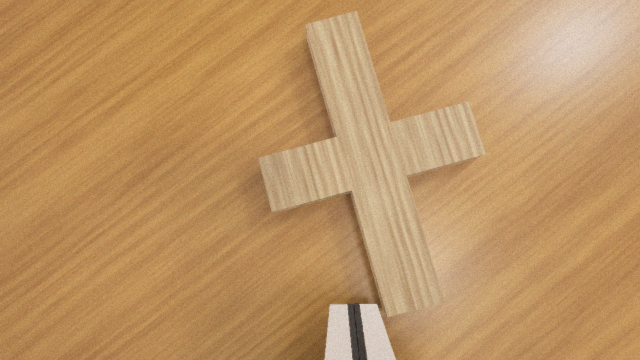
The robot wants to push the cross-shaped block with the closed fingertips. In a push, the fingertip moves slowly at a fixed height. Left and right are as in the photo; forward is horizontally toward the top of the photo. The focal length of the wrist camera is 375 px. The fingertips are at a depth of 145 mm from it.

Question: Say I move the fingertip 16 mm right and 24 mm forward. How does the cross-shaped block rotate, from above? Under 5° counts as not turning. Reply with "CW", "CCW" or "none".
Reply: CCW
